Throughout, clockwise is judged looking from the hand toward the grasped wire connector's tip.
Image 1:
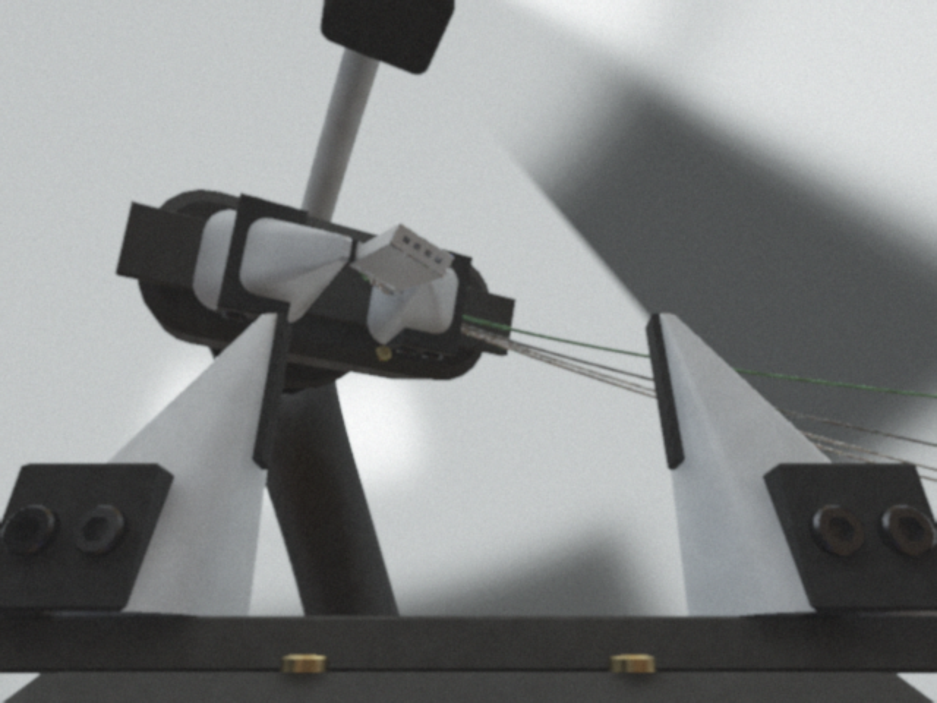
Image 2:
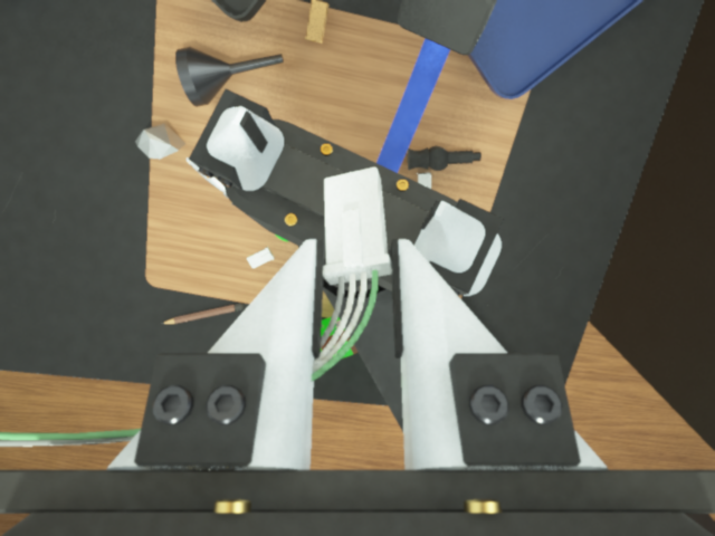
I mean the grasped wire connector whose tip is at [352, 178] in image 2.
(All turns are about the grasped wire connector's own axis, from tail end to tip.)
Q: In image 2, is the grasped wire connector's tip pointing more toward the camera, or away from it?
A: Away

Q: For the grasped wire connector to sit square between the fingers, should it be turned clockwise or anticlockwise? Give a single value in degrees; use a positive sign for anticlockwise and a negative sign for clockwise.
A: -16
